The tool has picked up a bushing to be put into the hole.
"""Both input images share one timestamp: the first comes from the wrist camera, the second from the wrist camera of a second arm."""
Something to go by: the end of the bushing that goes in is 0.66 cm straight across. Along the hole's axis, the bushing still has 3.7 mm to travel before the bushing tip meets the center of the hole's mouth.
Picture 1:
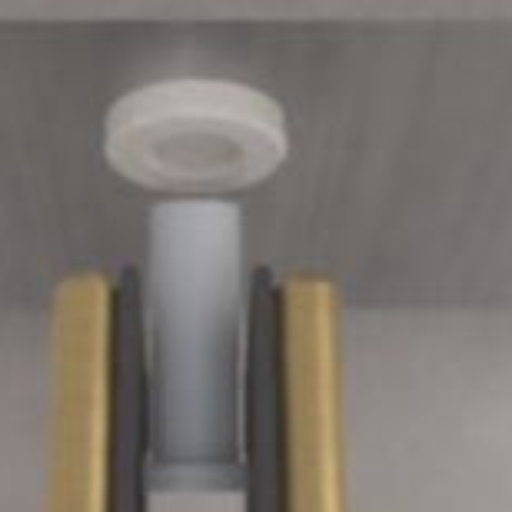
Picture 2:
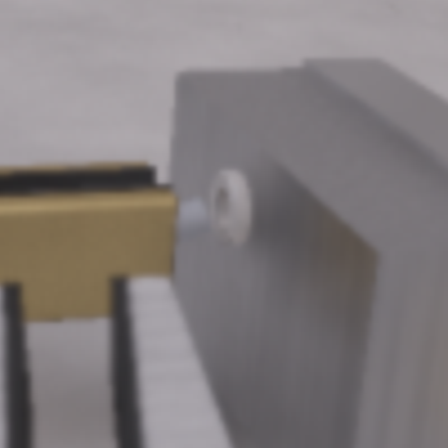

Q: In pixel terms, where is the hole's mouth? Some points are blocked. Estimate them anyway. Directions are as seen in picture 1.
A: [195, 156]

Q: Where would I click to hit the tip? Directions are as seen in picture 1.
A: [195, 207]

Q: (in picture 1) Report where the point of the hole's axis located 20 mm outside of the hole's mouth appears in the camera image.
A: [195, 409]

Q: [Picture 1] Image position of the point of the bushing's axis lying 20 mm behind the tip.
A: [196, 474]

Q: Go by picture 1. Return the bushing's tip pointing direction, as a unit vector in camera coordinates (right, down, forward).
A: [0.00, -0.99, 0.11]

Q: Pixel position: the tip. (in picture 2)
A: [203, 215]

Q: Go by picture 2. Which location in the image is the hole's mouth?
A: [222, 208]

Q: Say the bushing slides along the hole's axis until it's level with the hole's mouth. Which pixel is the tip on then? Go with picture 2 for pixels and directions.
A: [222, 214]

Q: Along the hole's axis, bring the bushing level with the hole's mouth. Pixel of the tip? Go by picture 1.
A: [195, 163]

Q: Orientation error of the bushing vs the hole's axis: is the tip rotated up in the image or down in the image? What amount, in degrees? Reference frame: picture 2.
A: Up, 16 deg

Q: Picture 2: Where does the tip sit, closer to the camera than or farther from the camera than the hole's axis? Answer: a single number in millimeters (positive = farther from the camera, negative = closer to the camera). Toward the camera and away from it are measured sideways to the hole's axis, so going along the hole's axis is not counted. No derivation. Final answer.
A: +0.5

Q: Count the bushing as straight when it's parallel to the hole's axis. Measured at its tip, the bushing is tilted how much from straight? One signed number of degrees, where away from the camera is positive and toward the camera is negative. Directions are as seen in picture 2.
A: -7°
